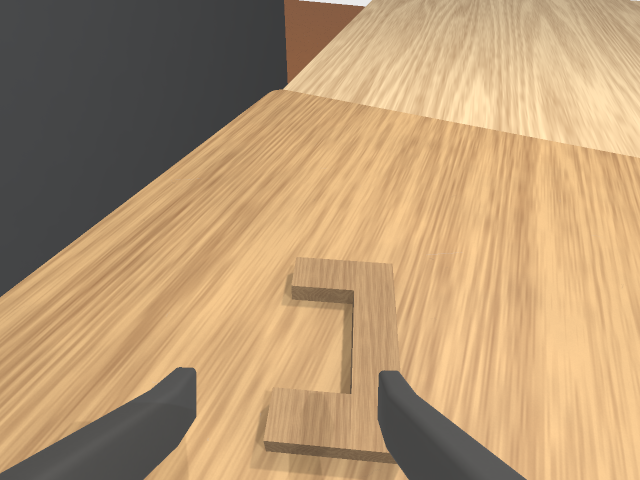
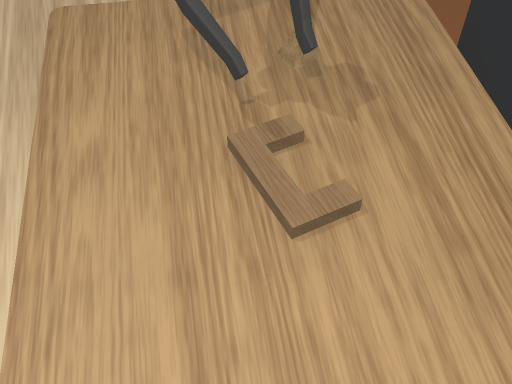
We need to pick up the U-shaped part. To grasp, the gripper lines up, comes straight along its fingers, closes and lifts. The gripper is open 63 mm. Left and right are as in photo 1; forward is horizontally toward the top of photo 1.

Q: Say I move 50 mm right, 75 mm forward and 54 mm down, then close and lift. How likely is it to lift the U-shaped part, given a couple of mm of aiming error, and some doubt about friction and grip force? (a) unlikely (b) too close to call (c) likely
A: b

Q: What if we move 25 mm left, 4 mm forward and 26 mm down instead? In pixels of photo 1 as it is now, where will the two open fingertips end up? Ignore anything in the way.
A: (151, 412) and (308, 414)

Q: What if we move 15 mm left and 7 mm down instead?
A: (159, 402) and (334, 405)
